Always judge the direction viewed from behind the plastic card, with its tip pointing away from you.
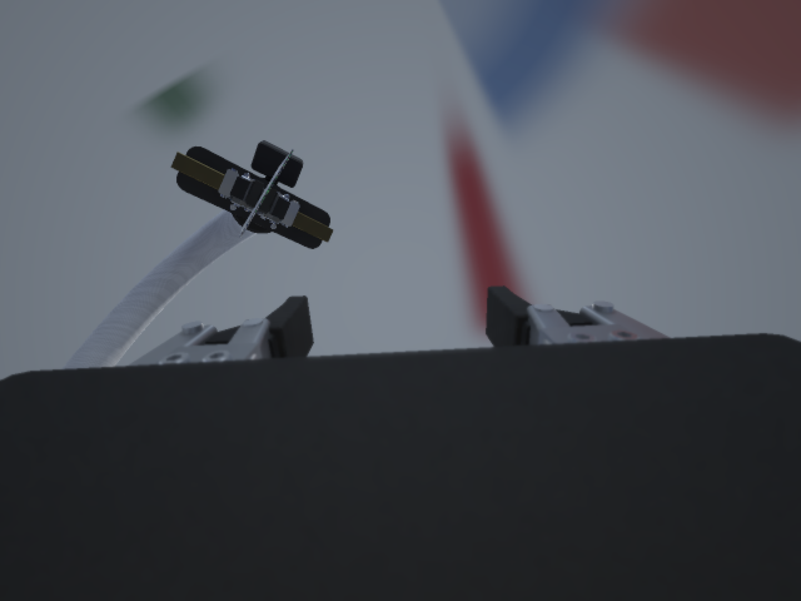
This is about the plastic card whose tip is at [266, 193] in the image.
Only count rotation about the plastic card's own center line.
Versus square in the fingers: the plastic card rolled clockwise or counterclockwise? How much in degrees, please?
7° counterclockwise
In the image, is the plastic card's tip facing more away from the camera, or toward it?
Toward
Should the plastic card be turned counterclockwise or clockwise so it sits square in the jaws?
Clockwise
